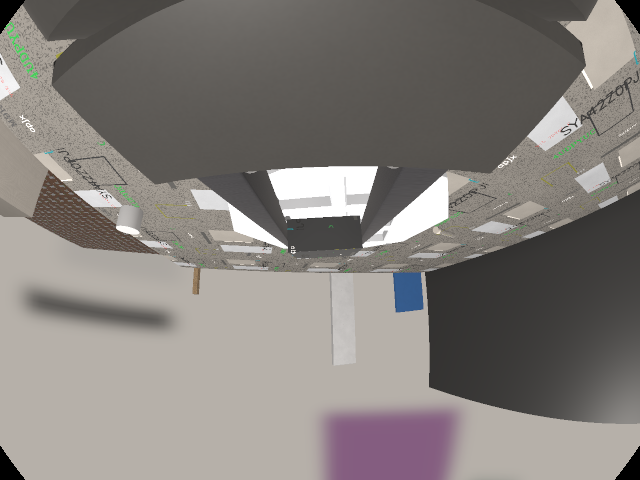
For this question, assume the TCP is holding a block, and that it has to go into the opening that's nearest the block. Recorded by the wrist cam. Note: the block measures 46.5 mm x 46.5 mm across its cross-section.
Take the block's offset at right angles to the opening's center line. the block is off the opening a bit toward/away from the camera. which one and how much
toward, 3.1 mm
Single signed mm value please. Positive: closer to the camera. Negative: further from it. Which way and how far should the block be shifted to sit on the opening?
-3.1
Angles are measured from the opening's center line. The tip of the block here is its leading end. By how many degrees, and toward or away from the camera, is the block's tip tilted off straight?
7 degrees, toward the camera.
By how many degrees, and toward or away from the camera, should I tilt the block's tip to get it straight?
7 degrees, away from the camera.
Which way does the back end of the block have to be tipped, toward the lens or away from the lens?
Toward the lens
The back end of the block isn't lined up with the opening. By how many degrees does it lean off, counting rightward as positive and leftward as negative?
+2°
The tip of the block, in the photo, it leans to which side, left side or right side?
left
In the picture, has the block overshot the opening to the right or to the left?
It has overshot to the right.
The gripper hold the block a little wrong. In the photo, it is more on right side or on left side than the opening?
Right side
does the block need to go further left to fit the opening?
yes
